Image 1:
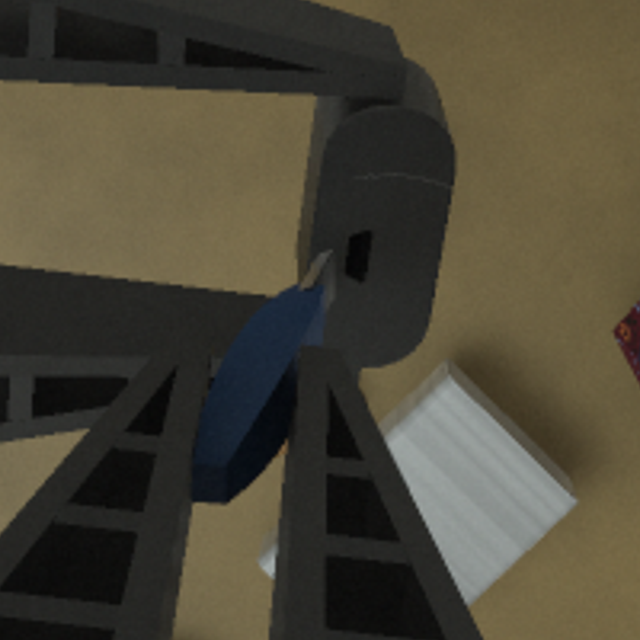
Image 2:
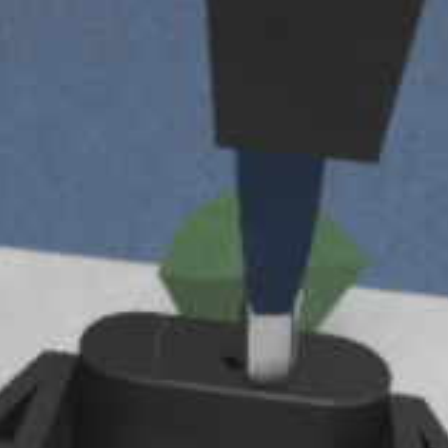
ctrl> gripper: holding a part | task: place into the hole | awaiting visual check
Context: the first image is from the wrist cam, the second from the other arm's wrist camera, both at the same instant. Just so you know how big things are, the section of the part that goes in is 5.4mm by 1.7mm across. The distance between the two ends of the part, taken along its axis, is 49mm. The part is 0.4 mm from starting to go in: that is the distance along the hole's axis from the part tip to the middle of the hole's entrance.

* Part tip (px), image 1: (329, 267)
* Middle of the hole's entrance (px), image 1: (358, 256)
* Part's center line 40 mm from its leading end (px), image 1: (234, 436)
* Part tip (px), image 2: (267, 378)
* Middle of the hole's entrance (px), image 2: (252, 365)
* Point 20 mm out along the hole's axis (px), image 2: (278, 172)
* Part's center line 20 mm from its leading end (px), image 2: (275, 210)
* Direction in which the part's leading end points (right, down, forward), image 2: [-0.04, 0.75, 0.66]
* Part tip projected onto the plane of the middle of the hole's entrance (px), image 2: (266, 382)
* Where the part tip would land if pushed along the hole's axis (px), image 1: (329, 266)
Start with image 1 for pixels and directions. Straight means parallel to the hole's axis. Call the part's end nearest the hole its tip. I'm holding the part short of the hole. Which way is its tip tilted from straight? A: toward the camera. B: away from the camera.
B
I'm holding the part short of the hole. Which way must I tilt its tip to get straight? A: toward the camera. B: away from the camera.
A
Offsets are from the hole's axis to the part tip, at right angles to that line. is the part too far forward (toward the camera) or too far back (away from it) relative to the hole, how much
too far back, 0.7 mm
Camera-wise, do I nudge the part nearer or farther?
nearer
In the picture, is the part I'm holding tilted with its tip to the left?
No
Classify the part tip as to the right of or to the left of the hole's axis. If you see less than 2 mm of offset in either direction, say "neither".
Left
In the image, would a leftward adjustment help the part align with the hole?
No
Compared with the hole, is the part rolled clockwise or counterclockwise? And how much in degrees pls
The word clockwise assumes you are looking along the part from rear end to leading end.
Counterclockwise, 8 degrees
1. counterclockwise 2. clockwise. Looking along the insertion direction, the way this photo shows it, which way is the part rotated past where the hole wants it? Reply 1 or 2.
1
